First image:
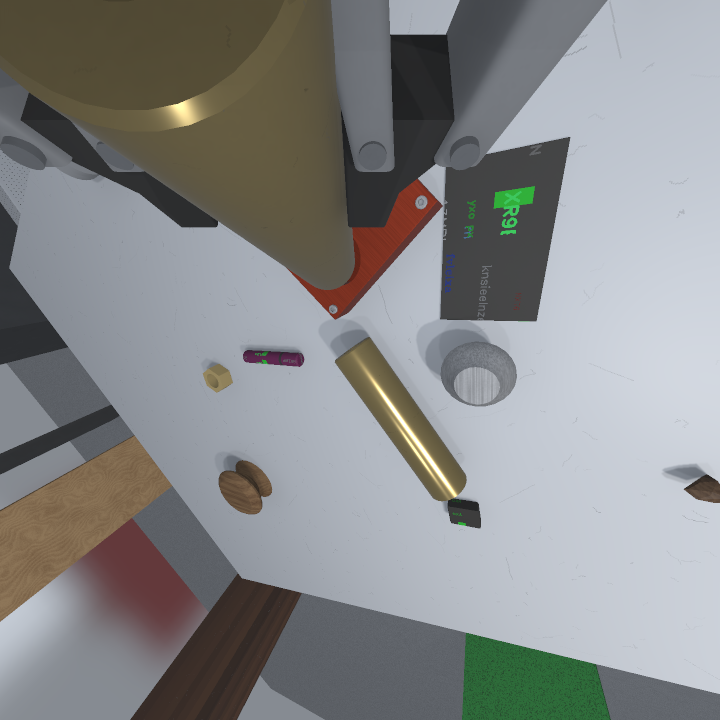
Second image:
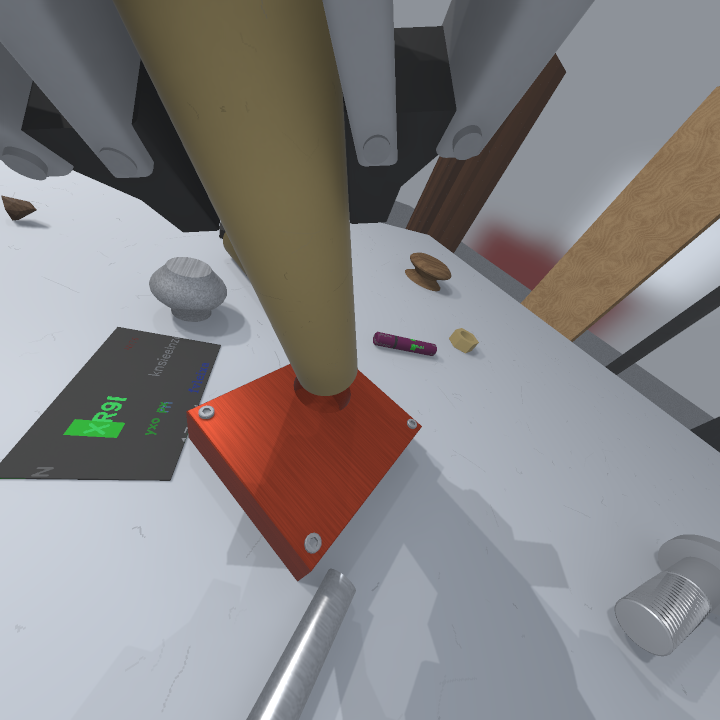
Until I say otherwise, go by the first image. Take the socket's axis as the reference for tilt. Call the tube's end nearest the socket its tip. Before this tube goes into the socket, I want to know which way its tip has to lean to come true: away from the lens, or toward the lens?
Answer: Toward the lens

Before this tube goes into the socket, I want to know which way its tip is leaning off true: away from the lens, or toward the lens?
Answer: Away from the lens

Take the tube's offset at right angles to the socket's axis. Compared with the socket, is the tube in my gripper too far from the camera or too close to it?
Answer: It's too close to the camera.

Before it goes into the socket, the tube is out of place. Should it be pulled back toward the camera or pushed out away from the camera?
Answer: Pushed out

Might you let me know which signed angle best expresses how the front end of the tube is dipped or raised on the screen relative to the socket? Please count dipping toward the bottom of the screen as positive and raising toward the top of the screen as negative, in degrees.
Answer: +13°

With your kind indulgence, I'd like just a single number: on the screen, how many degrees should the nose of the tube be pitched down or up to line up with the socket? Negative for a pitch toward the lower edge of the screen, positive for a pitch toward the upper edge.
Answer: +13°
